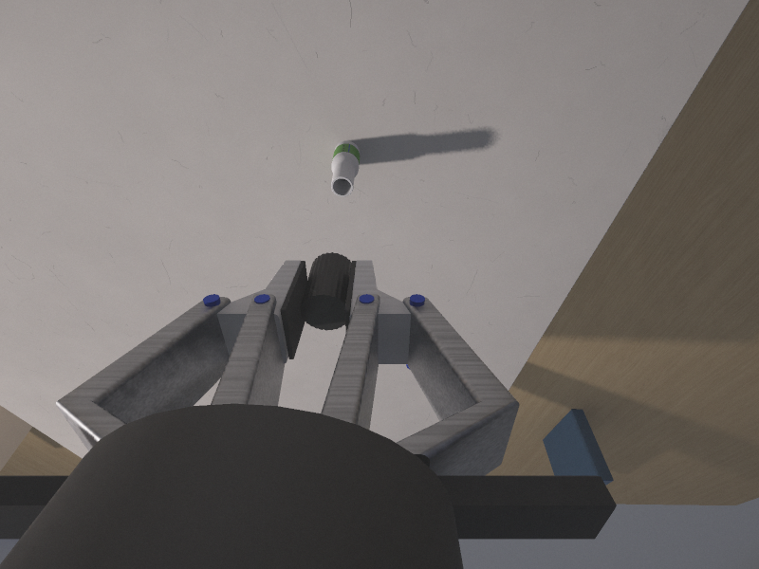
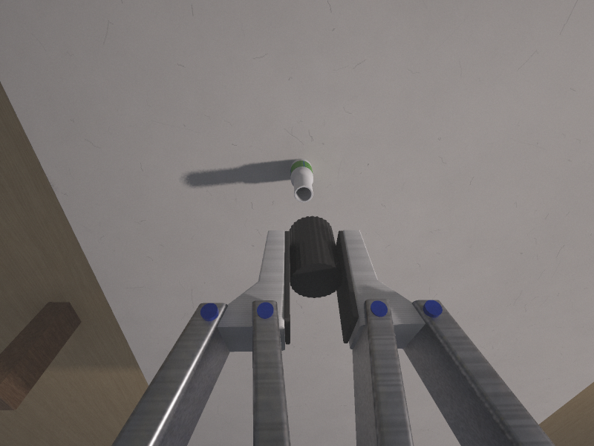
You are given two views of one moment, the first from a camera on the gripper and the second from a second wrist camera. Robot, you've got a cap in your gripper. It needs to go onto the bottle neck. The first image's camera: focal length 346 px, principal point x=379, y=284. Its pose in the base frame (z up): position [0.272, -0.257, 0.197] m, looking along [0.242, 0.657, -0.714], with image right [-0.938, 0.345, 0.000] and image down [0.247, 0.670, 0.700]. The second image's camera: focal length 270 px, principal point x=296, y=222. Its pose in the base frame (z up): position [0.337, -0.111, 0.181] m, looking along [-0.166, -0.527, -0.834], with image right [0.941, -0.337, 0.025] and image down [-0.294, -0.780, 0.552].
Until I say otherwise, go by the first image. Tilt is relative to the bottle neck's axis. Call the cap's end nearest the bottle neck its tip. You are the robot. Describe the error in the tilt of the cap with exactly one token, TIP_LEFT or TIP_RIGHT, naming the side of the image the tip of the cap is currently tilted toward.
TIP_RIGHT

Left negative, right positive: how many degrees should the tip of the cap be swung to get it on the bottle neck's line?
-2°

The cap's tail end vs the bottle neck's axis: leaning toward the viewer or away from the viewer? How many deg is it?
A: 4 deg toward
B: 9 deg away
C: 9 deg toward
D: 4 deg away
A

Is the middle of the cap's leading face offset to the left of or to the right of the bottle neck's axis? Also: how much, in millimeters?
2 mm right

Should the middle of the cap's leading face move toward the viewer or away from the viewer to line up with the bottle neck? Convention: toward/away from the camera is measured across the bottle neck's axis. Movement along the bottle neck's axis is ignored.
Toward

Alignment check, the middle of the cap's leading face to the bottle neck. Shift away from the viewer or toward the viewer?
Toward
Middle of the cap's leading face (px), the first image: x=333, y=270
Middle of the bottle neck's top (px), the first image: x=342, y=187
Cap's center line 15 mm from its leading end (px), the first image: x=328, y=294
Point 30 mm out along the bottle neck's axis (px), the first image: x=336, y=221
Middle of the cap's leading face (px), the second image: x=310, y=233
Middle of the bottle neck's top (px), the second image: x=303, y=194
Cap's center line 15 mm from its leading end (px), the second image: x=313, y=260
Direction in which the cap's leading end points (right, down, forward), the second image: [-0.04, -0.62, 0.79]
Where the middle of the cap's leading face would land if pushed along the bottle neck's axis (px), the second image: x=304, y=180
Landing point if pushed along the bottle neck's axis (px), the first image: x=342, y=203

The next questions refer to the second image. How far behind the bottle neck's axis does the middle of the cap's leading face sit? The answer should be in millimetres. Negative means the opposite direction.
-9

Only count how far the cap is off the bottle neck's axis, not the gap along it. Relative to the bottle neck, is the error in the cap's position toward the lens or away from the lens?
Toward the lens
